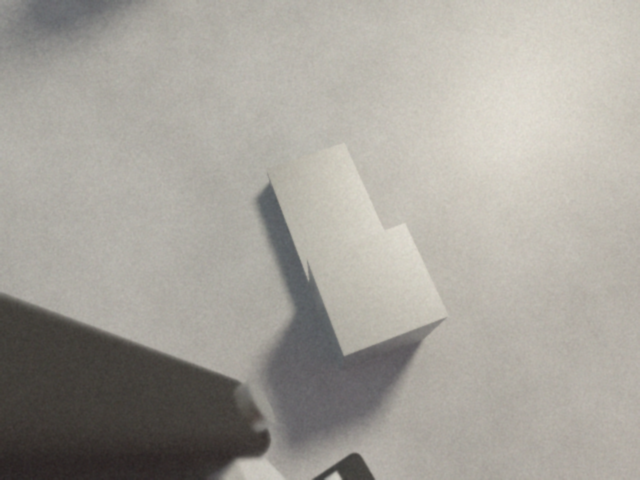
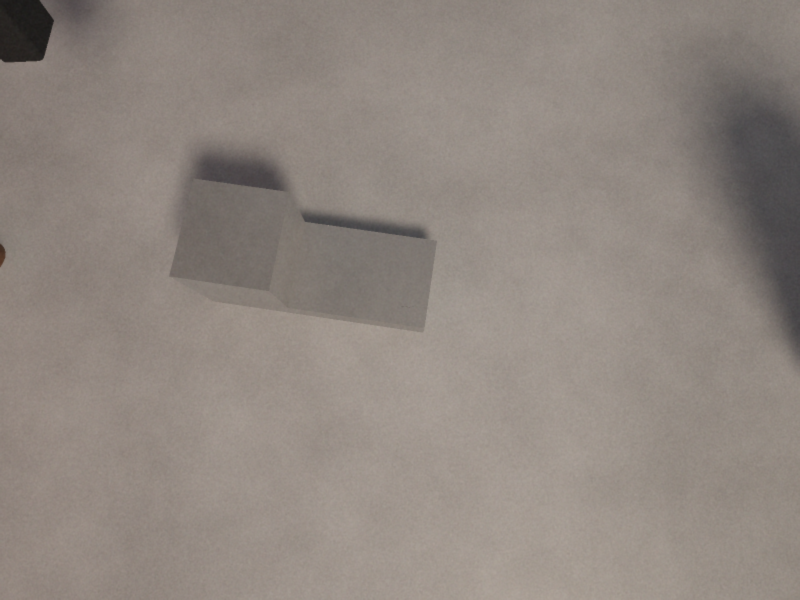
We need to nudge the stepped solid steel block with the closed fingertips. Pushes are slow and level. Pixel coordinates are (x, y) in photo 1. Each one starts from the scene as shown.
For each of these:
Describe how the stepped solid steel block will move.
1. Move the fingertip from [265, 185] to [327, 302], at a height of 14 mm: It slides, and turns counterclockwise by about 25° (seen from above).
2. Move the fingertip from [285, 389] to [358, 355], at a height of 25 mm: It slides, and turns counterclockwise by about 10° (seen from above).
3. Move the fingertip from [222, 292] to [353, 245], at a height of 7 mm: It slides, and turns clockwise by about 30° (seen from above).
